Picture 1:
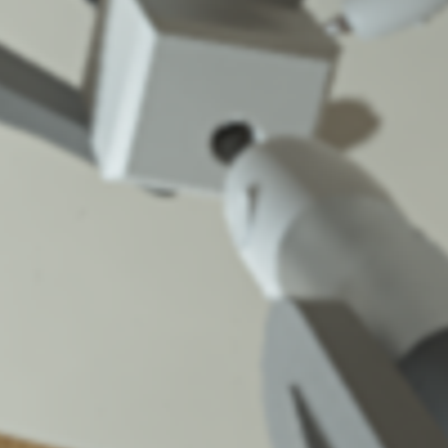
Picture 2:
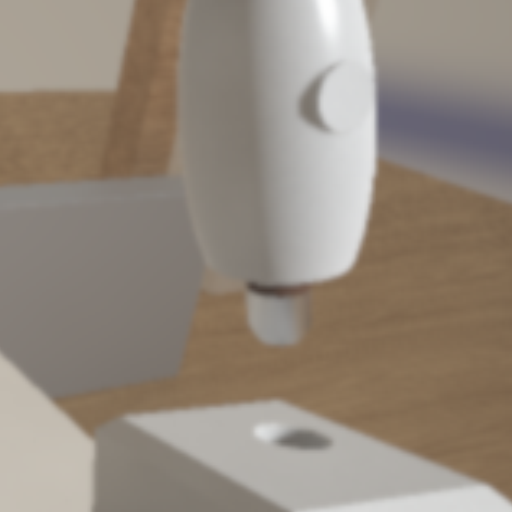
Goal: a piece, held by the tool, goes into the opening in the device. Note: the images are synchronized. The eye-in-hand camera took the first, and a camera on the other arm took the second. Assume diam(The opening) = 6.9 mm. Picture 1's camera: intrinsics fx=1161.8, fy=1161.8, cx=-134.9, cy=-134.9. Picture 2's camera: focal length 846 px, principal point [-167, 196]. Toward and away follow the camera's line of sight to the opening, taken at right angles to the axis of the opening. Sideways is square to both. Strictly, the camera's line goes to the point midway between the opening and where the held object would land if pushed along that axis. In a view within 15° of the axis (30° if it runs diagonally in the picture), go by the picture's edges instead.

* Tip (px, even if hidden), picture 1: [267, 171]
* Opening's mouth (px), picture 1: [235, 143]
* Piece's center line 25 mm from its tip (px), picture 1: [318, 230]
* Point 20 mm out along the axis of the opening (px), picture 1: [278, 216]
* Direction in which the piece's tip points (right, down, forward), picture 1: [0.12, 0.00, 0.99]
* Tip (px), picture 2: [279, 336]
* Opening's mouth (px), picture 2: [292, 436]
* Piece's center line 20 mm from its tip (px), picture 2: [273, 152]
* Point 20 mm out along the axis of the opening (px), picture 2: [303, 249]
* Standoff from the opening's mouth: 1.1 cm
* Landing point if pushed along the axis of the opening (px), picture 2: [274, 434]
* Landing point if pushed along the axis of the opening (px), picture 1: [245, 135]

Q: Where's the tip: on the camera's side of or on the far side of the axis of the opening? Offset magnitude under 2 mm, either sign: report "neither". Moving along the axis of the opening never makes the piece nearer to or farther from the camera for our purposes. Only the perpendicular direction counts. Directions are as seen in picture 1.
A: neither

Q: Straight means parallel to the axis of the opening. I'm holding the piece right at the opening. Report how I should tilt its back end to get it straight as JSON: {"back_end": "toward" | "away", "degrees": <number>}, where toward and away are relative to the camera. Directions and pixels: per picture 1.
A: {"back_end": "away", "degrees": 13.2}
